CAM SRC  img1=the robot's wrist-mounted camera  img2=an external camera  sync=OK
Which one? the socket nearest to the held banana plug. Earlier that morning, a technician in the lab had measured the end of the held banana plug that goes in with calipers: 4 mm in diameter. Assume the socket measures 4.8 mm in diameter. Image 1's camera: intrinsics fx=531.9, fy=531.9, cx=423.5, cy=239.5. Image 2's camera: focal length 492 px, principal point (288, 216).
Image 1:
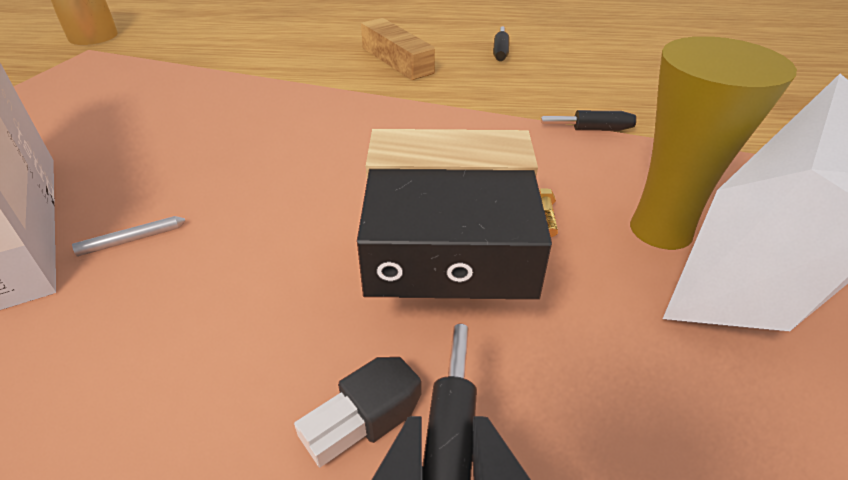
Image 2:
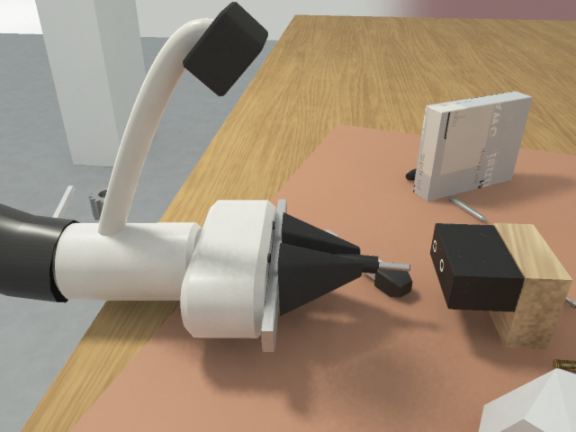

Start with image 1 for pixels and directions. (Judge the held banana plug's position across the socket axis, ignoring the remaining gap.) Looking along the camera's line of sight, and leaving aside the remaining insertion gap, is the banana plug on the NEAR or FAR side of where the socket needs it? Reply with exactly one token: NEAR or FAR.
FAR
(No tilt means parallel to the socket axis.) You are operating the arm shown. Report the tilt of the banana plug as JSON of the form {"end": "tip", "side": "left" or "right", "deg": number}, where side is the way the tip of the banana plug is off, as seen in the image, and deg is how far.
{"end": "tip", "side": "right", "deg": 6.6}
